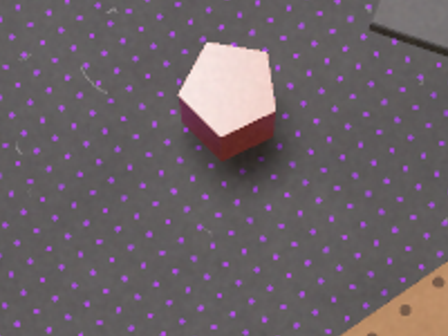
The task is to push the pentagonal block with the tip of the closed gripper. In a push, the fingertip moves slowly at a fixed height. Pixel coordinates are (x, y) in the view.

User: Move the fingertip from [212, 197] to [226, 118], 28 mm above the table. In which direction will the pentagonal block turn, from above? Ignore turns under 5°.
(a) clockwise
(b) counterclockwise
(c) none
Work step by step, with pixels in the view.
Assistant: In the view, it goes mostly up.
The center of mass is at [229, 101]. Projected to the push's height, it's at [229, 95].
The push's line passes through the center of mass.
Pushing up, through the center of mass, slides it with almost no turn.
Answer: c
